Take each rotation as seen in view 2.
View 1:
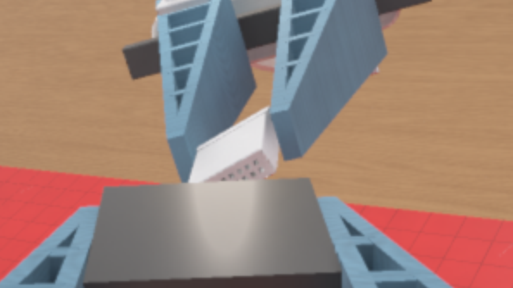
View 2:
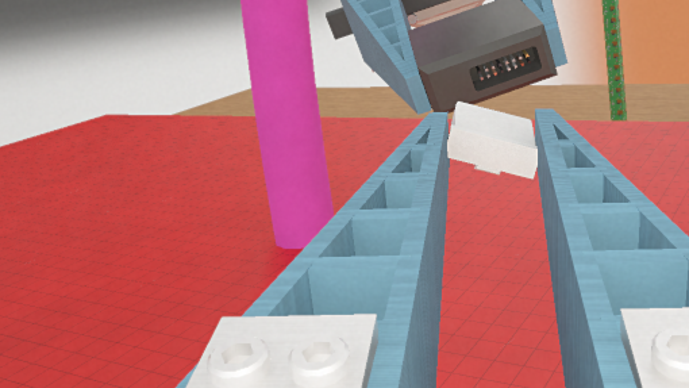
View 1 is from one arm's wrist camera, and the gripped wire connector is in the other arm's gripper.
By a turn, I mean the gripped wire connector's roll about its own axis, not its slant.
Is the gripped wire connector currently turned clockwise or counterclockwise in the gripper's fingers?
Clockwise

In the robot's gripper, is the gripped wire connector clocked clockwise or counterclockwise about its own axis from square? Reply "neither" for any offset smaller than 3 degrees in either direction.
Clockwise
